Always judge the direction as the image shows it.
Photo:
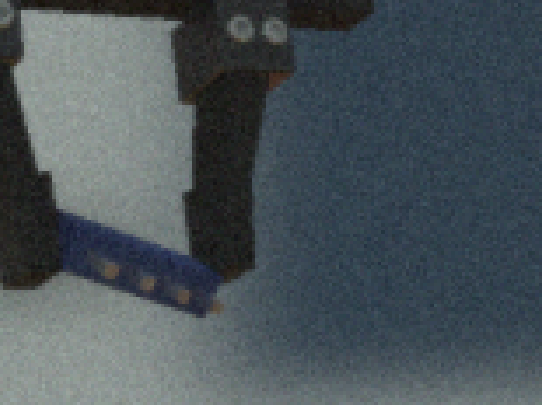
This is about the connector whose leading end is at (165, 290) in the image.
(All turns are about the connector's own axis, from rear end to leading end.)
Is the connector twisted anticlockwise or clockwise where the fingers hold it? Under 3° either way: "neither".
clockwise
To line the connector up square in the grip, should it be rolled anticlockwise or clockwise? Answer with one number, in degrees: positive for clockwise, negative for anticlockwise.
-18.6
